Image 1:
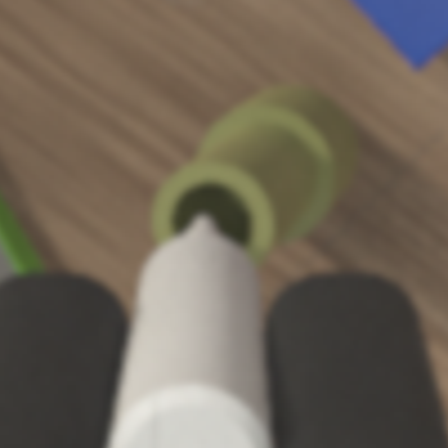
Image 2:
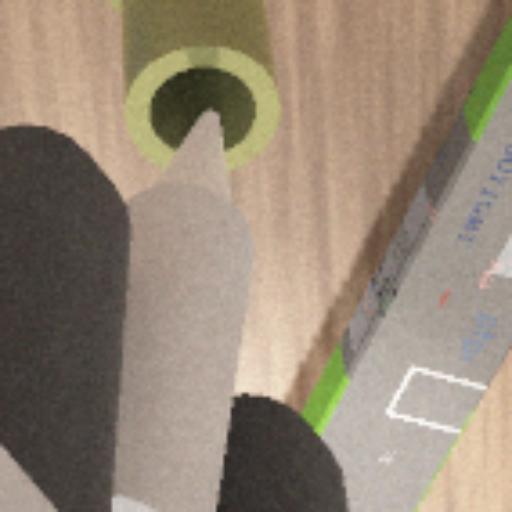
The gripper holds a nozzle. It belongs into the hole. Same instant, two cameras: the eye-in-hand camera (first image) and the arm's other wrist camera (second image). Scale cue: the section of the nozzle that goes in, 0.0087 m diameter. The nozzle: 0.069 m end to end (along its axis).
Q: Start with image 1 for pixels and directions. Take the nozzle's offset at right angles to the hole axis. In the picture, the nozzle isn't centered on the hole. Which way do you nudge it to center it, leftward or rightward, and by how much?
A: Rightward, 0.8 mm
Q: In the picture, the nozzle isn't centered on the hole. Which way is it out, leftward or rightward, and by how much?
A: Leftward, 0.8 mm
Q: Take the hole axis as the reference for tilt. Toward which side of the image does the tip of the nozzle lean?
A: Left
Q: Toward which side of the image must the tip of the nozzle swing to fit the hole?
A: Right
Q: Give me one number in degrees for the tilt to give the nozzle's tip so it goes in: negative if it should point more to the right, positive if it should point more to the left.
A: -14.0°
